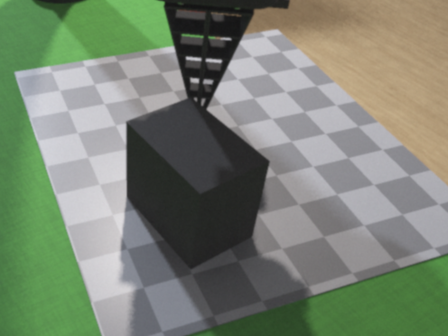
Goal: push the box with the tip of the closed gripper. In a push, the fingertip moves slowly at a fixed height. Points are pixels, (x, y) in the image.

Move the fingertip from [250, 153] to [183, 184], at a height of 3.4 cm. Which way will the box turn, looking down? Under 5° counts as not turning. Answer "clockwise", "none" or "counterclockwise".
none
